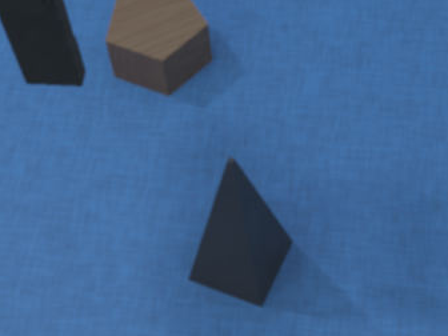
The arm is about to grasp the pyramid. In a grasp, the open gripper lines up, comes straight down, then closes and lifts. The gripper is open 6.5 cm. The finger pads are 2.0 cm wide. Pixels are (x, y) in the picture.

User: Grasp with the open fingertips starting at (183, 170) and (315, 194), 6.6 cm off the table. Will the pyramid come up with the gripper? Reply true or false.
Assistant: true
